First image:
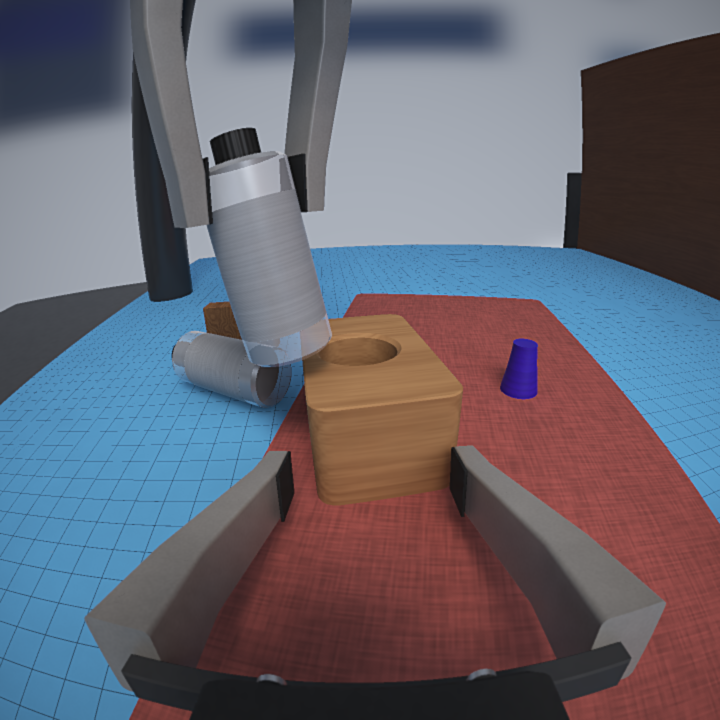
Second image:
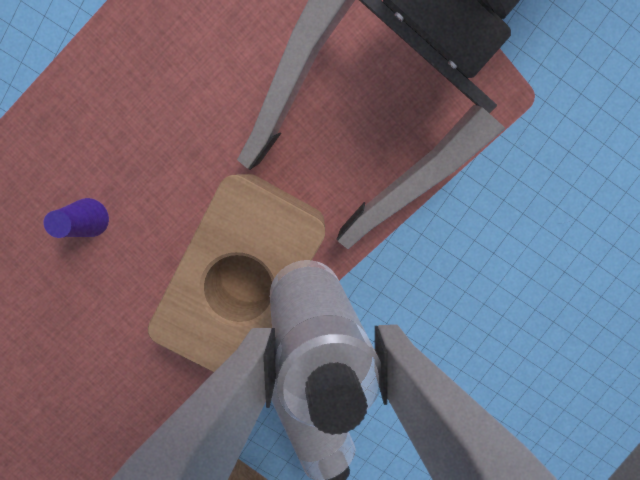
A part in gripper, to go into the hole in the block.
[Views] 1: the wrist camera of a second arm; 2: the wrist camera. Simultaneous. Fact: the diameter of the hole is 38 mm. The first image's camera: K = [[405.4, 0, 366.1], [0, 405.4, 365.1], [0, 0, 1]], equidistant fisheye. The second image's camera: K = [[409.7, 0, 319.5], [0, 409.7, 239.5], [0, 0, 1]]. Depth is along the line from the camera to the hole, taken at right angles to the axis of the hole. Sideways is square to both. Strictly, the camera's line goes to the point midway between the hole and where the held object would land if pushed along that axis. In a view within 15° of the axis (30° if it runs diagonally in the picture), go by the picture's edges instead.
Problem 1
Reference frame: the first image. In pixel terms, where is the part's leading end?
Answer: (291, 349)

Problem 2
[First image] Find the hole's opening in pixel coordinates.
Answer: (358, 347)

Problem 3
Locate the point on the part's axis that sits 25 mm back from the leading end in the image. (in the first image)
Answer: (274, 293)

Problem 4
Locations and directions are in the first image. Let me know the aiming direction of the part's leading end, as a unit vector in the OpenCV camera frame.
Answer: [0.21, 0.89, 0.41]

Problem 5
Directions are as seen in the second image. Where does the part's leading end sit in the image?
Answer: (305, 292)

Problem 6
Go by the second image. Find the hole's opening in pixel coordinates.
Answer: (237, 290)

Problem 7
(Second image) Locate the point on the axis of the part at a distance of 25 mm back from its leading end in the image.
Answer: (311, 313)

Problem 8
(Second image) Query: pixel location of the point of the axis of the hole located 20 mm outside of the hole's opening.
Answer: (229, 301)

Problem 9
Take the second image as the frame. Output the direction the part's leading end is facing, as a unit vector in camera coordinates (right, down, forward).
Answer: [-0.15, -0.28, 0.95]

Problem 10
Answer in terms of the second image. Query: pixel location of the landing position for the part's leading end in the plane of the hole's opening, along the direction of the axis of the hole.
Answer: (305, 286)

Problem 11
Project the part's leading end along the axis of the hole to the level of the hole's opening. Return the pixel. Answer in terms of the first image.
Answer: (293, 371)

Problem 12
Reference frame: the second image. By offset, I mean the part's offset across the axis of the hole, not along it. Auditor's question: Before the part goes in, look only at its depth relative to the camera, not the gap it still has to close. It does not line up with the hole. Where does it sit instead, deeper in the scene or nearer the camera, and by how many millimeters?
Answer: Nearer the camera, 16.0 mm

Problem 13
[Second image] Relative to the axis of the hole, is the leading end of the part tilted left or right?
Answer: left

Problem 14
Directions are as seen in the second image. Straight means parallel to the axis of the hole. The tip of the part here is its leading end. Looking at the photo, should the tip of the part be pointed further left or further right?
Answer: It should be pointed further right.

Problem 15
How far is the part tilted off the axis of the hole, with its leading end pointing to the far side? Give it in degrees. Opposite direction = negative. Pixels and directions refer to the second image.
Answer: -3

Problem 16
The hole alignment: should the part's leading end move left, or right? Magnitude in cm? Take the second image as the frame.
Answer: 3.35 cm left

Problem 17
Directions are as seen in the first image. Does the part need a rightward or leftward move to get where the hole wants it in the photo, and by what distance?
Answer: Rightward, 30.1 mm

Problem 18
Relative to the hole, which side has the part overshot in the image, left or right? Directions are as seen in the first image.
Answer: Left
